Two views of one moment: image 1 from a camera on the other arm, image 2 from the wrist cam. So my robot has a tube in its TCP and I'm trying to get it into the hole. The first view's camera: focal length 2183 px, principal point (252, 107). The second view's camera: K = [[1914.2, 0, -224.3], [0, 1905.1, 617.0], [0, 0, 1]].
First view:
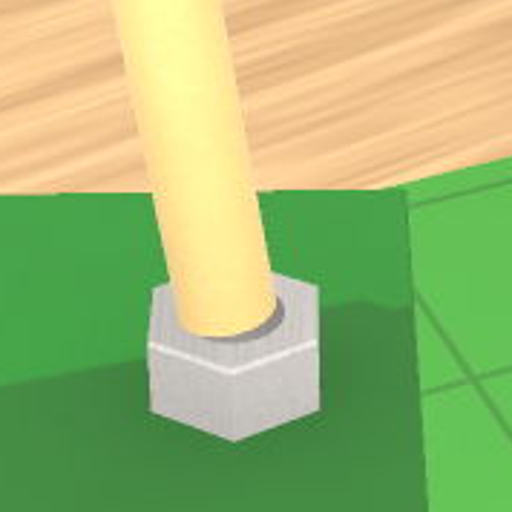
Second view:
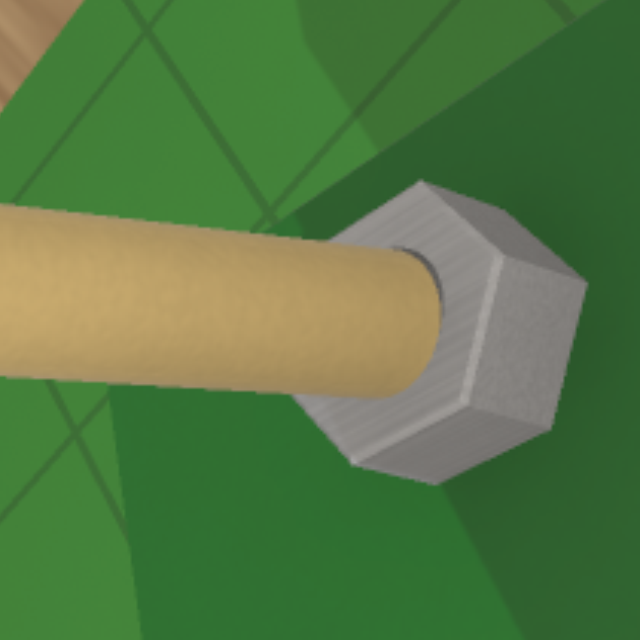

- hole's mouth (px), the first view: (234, 312)
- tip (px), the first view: (227, 309)
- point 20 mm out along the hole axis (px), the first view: (226, 137)
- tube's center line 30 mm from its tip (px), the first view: (172, 33)
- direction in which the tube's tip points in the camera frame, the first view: [0.16, 0.88, 0.45]
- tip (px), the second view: (381, 324)
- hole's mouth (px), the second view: (382, 322)
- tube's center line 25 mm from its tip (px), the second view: (76, 297)
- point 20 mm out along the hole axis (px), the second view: (150, 254)
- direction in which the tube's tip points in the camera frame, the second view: [0.87, -0.01, 0.50]
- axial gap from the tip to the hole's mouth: 0.0008 m
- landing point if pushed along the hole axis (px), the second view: (390, 327)
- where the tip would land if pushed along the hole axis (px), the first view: (227, 316)
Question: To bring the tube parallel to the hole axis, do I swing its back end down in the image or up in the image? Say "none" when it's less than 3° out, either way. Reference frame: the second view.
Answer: up
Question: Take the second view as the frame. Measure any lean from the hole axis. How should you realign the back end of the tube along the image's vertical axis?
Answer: Tilt it up
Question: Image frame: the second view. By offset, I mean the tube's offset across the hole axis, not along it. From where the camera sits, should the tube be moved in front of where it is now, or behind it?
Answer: behind
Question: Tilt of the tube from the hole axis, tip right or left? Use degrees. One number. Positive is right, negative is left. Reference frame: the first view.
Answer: 7
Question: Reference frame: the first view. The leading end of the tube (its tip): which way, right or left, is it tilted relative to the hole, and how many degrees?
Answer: Right, 7°
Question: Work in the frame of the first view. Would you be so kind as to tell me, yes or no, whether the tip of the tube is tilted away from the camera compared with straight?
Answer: No
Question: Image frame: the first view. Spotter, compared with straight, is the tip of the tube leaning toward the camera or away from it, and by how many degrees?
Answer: Toward the camera, 4°
